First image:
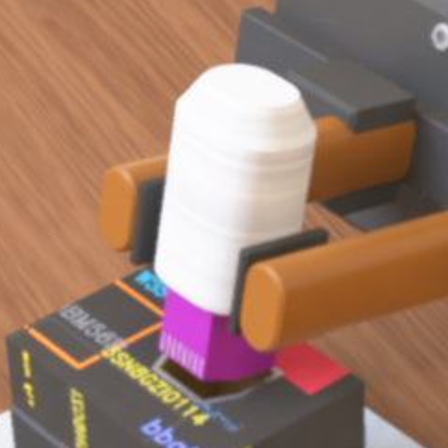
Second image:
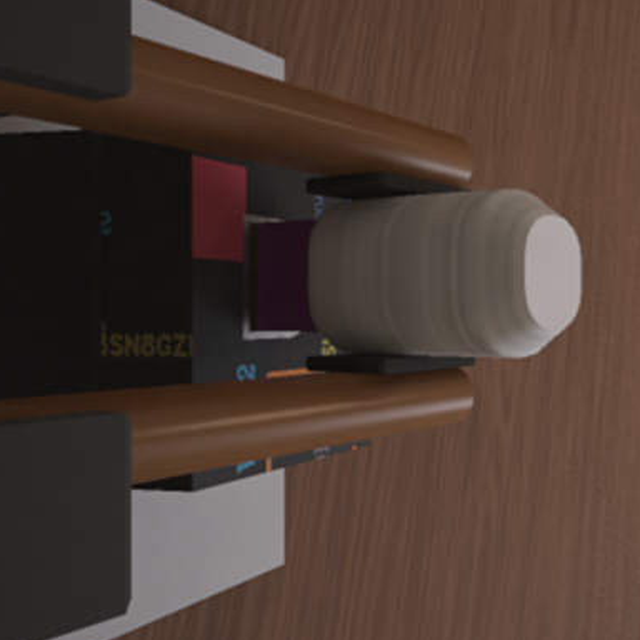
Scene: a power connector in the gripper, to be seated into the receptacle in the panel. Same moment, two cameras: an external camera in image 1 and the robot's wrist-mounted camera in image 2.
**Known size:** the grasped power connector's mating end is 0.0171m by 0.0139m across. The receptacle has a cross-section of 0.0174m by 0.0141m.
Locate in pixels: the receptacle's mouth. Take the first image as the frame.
(212, 367)
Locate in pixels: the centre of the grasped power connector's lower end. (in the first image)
(211, 355)
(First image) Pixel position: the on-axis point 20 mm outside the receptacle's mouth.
(207, 273)
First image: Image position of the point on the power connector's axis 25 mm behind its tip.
(230, 227)
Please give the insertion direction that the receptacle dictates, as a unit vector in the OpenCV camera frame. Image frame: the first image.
[0.03, 0.79, 0.62]
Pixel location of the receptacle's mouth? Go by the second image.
(283, 279)
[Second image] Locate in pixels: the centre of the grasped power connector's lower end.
(297, 278)
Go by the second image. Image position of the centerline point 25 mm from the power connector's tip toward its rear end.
(413, 276)
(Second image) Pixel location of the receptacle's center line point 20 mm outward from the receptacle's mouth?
(393, 278)
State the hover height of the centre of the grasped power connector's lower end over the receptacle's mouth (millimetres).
2.5
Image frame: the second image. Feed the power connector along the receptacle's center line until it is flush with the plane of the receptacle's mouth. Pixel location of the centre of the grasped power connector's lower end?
(284, 279)
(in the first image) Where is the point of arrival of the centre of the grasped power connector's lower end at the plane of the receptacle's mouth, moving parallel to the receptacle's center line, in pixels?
(211, 367)
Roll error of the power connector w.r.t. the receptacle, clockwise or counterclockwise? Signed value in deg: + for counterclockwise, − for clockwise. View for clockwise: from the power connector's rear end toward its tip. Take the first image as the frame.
0
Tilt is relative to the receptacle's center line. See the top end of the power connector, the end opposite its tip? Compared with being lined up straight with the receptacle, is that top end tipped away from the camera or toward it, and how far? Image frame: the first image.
Away from the camera, 8 degrees.
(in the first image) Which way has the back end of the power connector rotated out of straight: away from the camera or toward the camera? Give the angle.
Away from the camera, 8°
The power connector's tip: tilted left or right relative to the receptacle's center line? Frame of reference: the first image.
left
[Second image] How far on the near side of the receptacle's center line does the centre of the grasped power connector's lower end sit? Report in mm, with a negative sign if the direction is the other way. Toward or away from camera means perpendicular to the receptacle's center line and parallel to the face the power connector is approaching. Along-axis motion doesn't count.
-0.1
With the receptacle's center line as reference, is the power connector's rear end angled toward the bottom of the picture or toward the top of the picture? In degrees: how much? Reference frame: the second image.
1° up
